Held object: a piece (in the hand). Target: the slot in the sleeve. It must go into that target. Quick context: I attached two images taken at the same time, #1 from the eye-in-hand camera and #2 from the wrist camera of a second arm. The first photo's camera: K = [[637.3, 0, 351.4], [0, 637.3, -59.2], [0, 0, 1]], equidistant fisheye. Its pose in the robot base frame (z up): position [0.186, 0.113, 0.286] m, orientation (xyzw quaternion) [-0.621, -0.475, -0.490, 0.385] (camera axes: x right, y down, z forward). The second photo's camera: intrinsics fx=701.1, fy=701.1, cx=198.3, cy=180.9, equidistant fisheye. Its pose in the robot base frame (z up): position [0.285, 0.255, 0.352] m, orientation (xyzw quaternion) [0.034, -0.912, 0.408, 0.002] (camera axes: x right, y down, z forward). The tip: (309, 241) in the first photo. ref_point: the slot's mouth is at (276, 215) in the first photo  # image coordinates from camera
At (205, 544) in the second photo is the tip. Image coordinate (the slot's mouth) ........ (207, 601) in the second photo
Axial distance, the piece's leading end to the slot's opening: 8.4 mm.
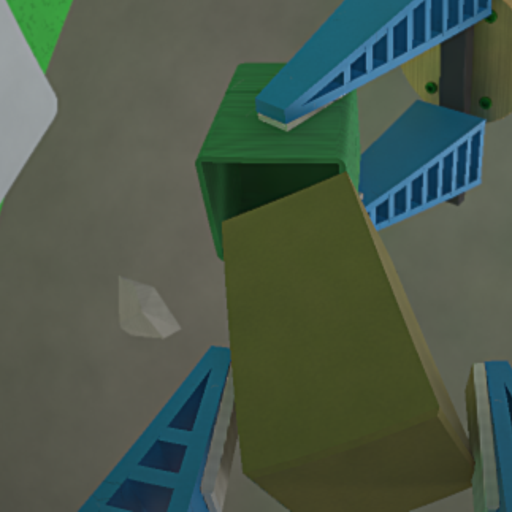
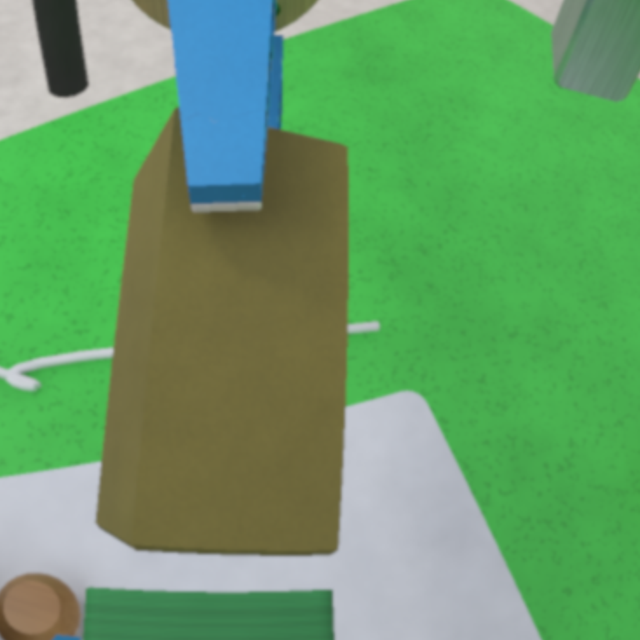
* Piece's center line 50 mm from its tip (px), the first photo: (355, 415)
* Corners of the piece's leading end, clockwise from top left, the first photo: (226, 221), (343, 173), (386, 256), (279, 299)
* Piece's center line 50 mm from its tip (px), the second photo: (228, 239)
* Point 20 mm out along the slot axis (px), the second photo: (208, 486)
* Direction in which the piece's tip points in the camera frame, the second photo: [-0.08, 0.91, -0.41]
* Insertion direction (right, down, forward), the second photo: [-0.02, 0.78, -0.63]
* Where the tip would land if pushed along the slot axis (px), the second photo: (205, 596)
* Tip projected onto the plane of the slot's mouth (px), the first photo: (313, 217)
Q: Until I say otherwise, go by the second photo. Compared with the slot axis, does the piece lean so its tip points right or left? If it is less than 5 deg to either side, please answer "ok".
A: ok
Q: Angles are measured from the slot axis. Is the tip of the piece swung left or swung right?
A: It's swung left.
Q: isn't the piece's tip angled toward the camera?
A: no
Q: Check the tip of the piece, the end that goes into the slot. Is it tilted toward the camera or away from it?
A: Away from it
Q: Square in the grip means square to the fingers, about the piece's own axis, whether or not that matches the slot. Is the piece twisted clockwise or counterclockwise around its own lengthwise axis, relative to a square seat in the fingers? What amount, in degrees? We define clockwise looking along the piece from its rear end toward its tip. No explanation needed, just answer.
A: Counterclockwise, 23 deg
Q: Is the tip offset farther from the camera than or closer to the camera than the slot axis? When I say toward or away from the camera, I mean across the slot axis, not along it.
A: Closer
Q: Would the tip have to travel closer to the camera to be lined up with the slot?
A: No
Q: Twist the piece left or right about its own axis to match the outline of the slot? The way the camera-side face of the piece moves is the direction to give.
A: Left
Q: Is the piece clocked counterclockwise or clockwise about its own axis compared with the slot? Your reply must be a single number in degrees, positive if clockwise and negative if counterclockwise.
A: -17
